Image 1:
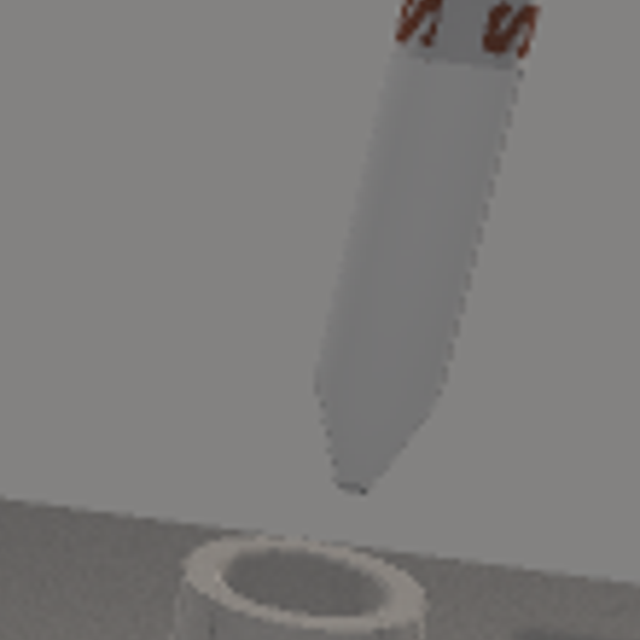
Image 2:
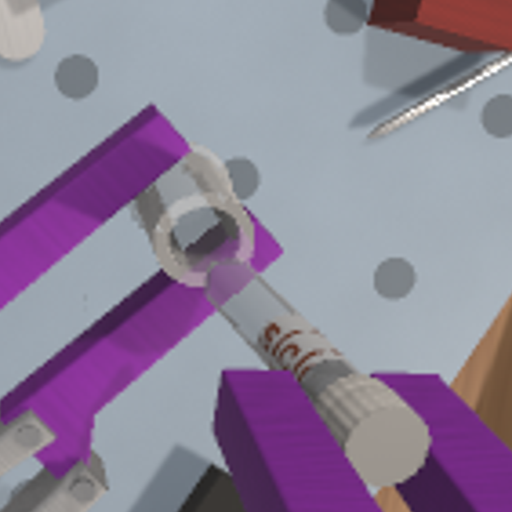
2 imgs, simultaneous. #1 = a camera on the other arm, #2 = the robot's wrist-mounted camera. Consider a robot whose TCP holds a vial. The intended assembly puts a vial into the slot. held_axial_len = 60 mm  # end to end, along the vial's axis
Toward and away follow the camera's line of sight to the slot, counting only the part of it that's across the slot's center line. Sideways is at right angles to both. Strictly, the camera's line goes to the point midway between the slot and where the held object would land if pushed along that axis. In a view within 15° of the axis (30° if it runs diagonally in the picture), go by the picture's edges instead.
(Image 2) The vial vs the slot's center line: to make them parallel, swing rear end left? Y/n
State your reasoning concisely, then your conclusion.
Tip at (214, 267)
50 mm back along its center line: (349, 407)
If it were straight, that would be at (285, 403)
The difference has a component of 55.0 px right
At about 8.46 px/mm, that's 55.0 / 8.46 = 6.5 mm
Its rear end leans asin(6.5 / 50) = 7° that way, so its tip points left
Final answer: yes
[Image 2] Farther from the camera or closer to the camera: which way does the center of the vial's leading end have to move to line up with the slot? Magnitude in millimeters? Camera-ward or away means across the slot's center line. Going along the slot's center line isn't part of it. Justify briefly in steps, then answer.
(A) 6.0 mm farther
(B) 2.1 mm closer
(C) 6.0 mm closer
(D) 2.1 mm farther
Image 2: tip at (214, 267), slot at (204, 240)
Image 1: tip at (352, 489), slot at (303, 581)
Let g be the gap along the axis, d the offset away from image 2's camera, and s the offset to the right in image 2
s ≈ -0.5 mm
In image 2 it looks 4.6 mm out along the axis: 0.35 g + 0.94 d = 4.6
In image 1 it looks 7.0 mm out along the axis: 0.92 g + 0.08 d + 0.37 s = 7.0
Solving: g = 7.6 mm, d = 2.1 mm
Final answer: B
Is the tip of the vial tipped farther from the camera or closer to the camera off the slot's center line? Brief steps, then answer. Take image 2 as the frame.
Tip at (214, 267)
50 mm back along its center line: (349, 407)
If it were straight, that would be at (285, 403)
The difference has a component of 32.4 px farther from the camera
At about 7.48 px/mm, that's 32.4 / 7.48 = 4.3 mm
Its rear end leans asin(4.3 / 50) = 5° that way, so its tip points closer to the camera
Final answer: closer
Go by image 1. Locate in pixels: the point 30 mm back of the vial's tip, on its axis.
(456, 57)
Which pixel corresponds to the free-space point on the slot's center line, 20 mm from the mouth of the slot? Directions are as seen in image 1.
(348, 315)
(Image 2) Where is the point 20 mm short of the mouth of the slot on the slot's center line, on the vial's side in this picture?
(226, 282)
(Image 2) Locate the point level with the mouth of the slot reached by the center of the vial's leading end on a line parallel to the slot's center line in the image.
(206, 252)
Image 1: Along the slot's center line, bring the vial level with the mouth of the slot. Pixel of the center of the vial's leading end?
(334, 587)
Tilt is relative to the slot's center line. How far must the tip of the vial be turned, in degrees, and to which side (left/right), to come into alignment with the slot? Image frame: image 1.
3 degrees, right
